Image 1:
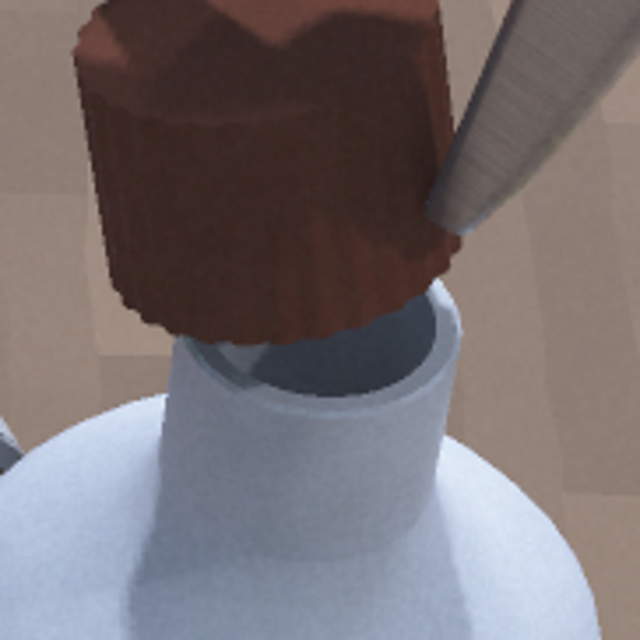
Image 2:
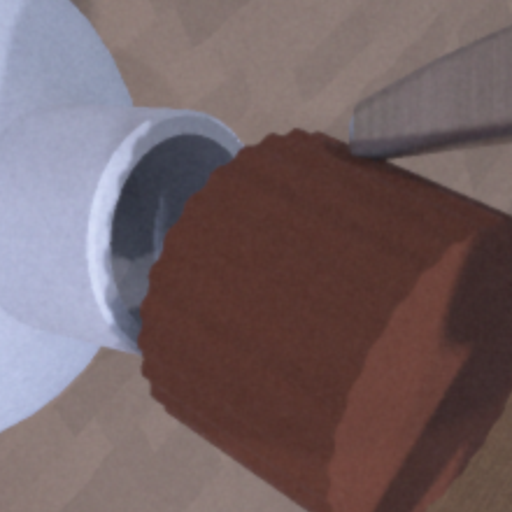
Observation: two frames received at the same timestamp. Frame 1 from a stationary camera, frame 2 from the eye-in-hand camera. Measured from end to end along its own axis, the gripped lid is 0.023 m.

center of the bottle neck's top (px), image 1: (319, 317)
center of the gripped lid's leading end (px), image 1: (285, 245)
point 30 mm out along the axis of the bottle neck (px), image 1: (362, 60)
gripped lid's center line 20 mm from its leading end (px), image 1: (258, 53)
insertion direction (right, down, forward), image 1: [0.03, 0.67, 0.74]
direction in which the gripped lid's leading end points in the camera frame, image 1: [0.24, 0.77, 0.59]
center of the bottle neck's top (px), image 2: (188, 238)
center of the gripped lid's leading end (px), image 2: (261, 282)
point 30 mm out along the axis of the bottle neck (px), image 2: (447, 278)
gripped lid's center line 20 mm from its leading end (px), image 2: (423, 373)
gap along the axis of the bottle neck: 8 mm
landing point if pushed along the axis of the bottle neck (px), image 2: (200, 271)
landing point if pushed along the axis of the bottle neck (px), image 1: (274, 313)
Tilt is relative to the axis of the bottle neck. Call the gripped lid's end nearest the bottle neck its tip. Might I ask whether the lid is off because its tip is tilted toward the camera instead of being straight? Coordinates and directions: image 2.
Yes
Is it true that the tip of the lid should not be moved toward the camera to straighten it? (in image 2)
Yes
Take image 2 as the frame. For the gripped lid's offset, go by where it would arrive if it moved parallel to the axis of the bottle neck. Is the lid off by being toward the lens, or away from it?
Away from the lens, 3 mm.
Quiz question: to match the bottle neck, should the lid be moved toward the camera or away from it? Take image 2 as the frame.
Toward it
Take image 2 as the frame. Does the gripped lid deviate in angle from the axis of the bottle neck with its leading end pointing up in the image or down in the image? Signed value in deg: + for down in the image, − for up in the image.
-16
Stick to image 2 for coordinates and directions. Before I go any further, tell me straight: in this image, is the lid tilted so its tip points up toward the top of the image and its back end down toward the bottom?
Yes
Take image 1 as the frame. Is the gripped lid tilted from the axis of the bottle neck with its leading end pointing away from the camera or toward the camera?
toward
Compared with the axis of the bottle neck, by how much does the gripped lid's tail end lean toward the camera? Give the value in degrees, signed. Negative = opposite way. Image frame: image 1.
-7
